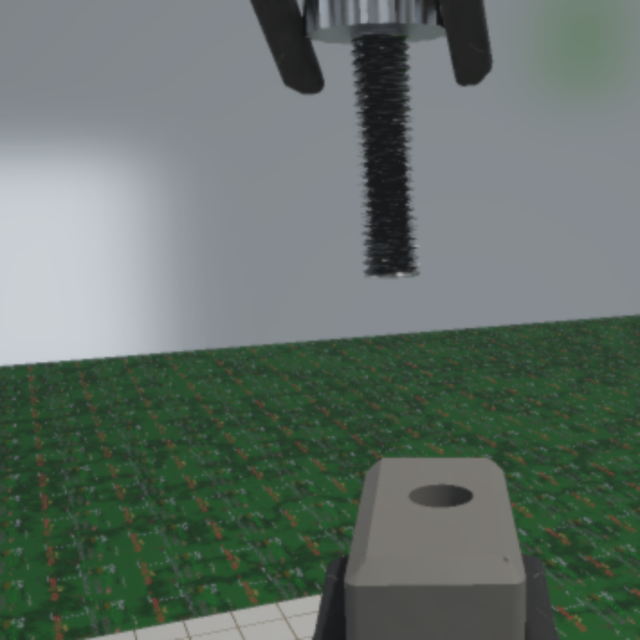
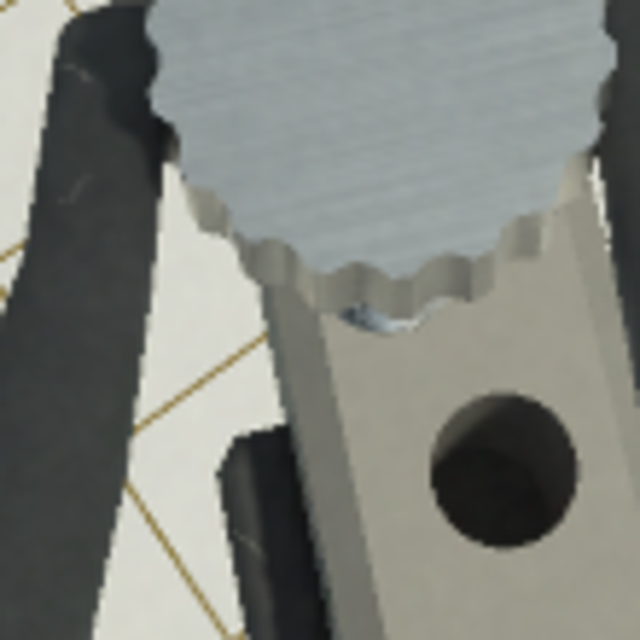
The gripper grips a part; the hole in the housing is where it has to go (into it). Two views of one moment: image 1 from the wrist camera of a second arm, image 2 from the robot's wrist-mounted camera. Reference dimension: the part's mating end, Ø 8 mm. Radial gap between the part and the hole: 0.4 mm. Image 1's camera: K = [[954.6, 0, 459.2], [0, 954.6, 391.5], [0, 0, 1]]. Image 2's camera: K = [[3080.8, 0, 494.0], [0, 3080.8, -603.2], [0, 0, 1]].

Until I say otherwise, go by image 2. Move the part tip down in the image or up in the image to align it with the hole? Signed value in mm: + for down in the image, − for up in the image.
6.4

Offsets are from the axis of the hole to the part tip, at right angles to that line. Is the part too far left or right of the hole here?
left

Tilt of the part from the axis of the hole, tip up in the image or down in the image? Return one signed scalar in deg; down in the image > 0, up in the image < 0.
1.3

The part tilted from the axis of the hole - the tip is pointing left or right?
Right
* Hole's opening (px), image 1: x=441, y=495
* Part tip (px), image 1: x=391, y=275
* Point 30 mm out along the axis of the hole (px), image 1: x=440, y=274
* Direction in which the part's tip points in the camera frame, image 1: [0.04, 0.98, 0.22]
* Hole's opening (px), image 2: x=504, y=470
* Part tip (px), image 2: x=386, y=258
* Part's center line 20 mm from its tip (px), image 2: x=383, y=159
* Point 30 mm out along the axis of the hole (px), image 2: x=547, y=384
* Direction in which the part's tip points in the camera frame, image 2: [-0.03, 0.47, 0.88]
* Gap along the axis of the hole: 28.8 mm
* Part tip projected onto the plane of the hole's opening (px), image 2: x=367, y=357
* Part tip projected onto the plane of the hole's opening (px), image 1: x=395, y=475

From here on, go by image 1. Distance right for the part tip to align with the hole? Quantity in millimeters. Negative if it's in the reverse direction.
6.4
